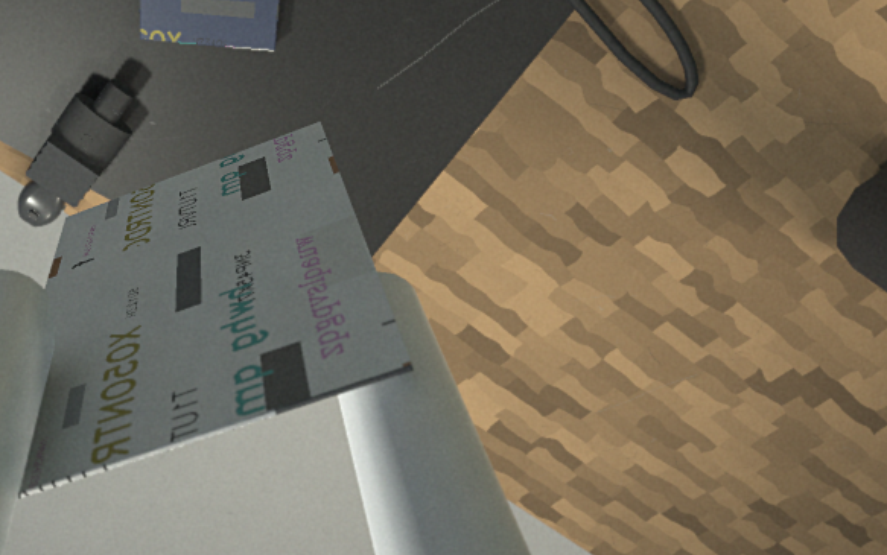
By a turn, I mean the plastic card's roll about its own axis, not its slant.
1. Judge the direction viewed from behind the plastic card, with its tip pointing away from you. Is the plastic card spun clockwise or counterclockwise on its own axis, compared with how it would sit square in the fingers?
counterclockwise

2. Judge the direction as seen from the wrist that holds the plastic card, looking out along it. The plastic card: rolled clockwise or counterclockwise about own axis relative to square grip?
counterclockwise
